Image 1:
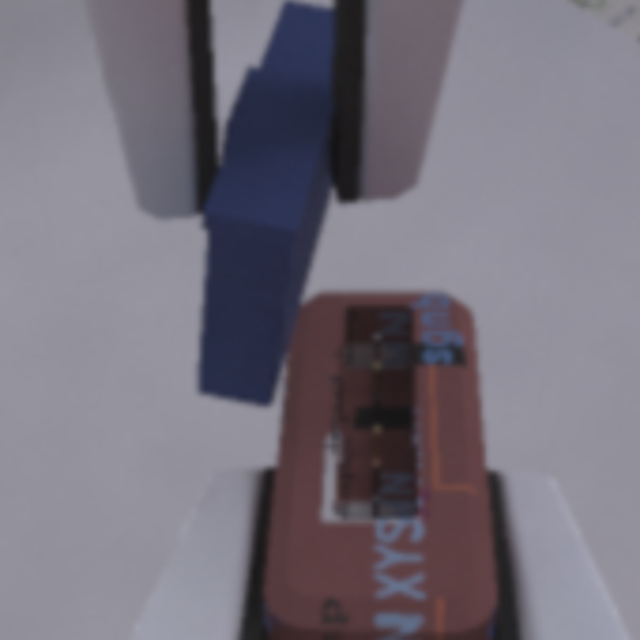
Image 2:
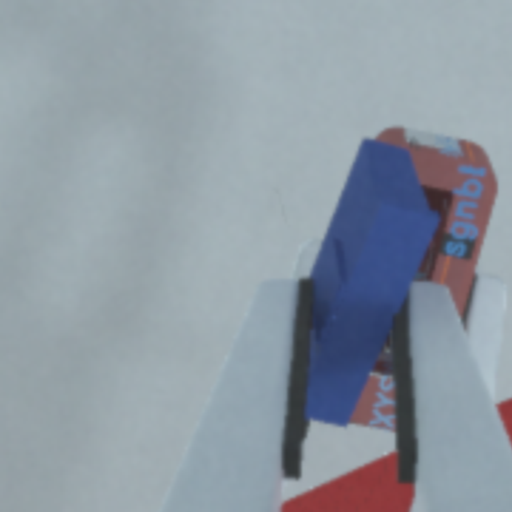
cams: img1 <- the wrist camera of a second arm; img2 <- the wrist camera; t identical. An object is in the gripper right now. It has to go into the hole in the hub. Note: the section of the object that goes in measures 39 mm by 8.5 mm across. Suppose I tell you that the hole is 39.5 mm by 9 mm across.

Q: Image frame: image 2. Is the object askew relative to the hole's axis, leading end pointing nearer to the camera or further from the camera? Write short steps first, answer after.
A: Leading end at x=347, y=240
20 mm back along its center line: x=359, y=303
If it were straight, that would be at x=345, y=286
The difference has a component of 17.8 px further from the camera
At about 5.8 px/mm, that's 17.8 / 5.8 = 3.1 mm
Its rear end leans asin(3.1 / 20) = 9° that way, so its leading end points nearer to the camera
So: Nearer
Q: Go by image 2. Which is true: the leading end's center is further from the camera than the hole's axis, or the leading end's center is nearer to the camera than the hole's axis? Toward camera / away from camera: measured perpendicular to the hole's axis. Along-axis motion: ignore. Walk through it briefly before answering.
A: Image 2: leading end at x=347, y=240, hole at x=405, y=284
Image 1: leading end at x=268, y=288, hole at x=377, y=402
Let g be the gap along the axis, d the offset away from image 2's camera, and s the offset to the right in image 2
s ≈ -10.3 mm
In image 2 it looks -8.5 mm out along the axis: 0.41 g + 0.91 d + 0.06 s = -8.5
In image 1 it looks 13.3 mm out along the axis: 0.78 g - 0.61 d + 0.15 s = 13.3
Solving: g = 9.1 mm, d = -12.7 mm
So: Nearer
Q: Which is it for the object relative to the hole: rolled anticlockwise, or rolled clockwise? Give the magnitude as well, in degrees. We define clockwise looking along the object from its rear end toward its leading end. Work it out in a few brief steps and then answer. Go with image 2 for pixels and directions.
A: Across its leading end, its midline runs from x=324, y=234 to x=370, y=246
Matched to the hole, that would run from x=323, y=237 to x=371, y=243
So it's rolled about 7° clockwise
So: Clockwise, 7°
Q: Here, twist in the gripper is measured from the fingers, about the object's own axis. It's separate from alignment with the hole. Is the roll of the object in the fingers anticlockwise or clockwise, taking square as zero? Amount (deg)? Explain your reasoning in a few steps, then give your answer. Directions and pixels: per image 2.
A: Across its leading end, its midline runs from x=324, y=234 to x=370, y=246
Square in the fingers, that would run from x=323, y=241 to x=371, y=239
So it's rolled about 19° clockwise
So: Clockwise, 19°
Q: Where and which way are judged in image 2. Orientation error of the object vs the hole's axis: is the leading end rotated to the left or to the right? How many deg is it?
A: Left, 6°
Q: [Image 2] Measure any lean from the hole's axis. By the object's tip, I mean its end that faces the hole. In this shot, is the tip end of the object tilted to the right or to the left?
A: It's tilted to the left.
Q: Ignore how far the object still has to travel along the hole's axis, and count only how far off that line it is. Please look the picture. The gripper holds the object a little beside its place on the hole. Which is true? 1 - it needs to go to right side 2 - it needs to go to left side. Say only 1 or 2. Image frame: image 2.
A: 1
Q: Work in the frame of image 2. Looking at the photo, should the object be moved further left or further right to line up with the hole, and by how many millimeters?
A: Further right, 10.3 mm
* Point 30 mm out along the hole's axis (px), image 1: x=380, y=171
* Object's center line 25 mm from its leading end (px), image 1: x=289, y=107
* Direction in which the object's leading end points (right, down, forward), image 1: [-0.08, 0.66, 0.75]
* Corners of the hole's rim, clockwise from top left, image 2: x=406, y=181, x=455, y=191, x=404, y=379, x=359, y=370
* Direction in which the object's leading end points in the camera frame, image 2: [-0.04, -0.51, 0.86]
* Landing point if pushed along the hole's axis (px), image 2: x=348, y=222
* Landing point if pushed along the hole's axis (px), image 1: x=271, y=350
